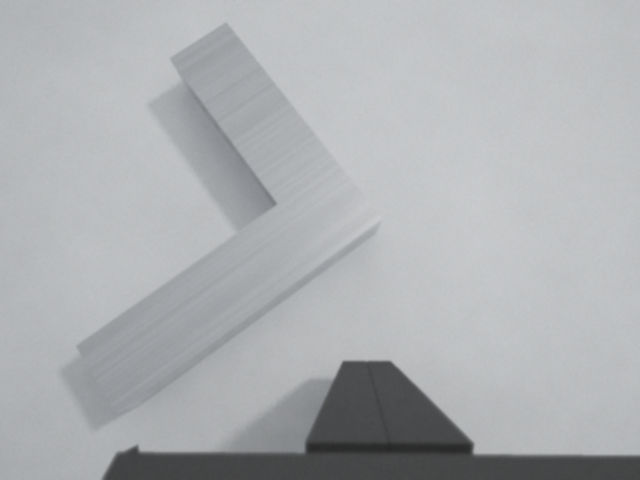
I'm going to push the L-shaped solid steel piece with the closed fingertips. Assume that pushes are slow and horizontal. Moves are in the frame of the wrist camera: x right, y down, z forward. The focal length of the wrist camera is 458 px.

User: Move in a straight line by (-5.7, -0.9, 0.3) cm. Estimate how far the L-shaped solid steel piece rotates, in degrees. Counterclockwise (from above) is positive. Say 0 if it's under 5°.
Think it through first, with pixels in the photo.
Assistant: The push goes from (365, 381) to (167, 346).
In the photo, it goes mostly left.
The center of mass is at (245, 217).
The push's line passes below the center of mass.
Pushing left, below the center of mass, turns it clockwise.
Answer: -15

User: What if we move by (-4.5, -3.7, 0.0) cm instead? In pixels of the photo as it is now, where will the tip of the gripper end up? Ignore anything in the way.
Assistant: (207, 250)
